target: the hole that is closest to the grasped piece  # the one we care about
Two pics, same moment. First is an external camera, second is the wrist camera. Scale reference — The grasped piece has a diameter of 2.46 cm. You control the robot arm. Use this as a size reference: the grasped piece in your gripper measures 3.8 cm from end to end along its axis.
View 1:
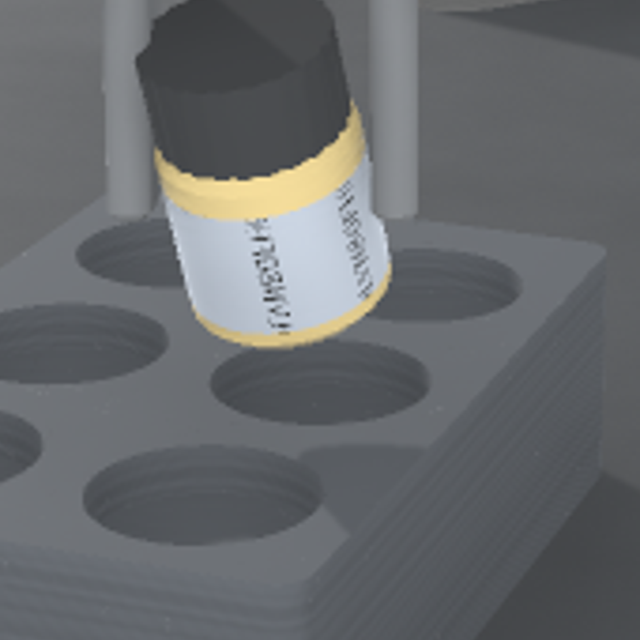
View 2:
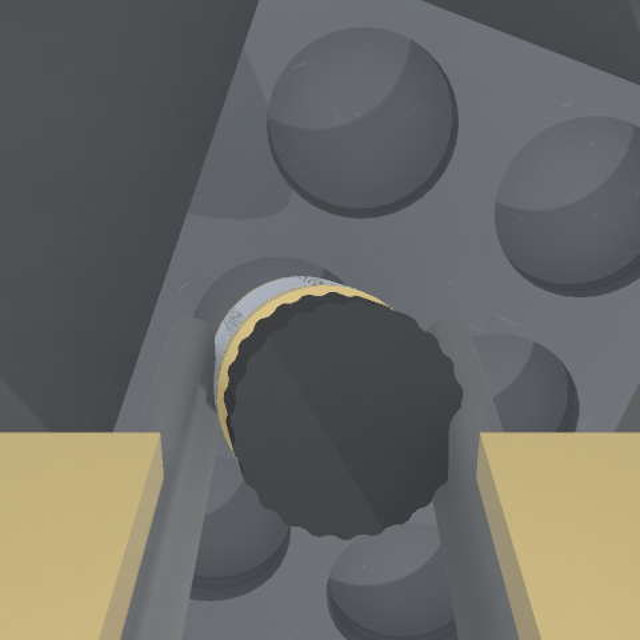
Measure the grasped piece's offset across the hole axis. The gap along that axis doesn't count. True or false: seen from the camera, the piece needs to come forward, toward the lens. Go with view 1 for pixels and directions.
False

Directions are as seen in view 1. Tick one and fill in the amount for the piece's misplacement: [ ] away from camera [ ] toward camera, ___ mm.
Toward camera, 1.7 mm

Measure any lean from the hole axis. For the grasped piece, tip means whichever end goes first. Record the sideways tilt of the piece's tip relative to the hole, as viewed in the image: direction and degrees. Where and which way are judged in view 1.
Right, 10.0°

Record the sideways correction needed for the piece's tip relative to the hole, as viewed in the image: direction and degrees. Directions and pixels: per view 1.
Left, 10.0°

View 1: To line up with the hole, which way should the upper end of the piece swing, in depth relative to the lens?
Away from the lens

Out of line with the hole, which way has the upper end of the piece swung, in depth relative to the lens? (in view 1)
Toward the lens

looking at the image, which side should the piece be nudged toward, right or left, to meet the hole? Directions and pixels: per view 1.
right
